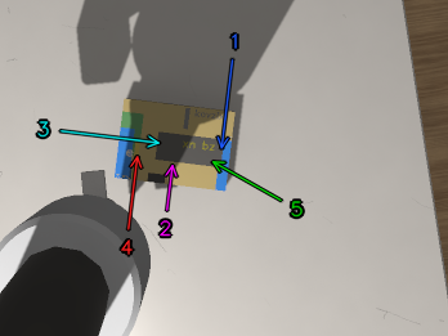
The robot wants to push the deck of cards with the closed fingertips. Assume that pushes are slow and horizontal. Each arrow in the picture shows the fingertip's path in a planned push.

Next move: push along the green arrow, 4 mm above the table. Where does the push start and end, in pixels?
From [281, 200] to [213, 162]

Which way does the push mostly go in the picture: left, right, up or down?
left

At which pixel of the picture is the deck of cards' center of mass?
[175, 143]

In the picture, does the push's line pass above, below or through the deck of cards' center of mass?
Through it

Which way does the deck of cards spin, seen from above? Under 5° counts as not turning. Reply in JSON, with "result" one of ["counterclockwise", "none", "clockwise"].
{"result": "none"}
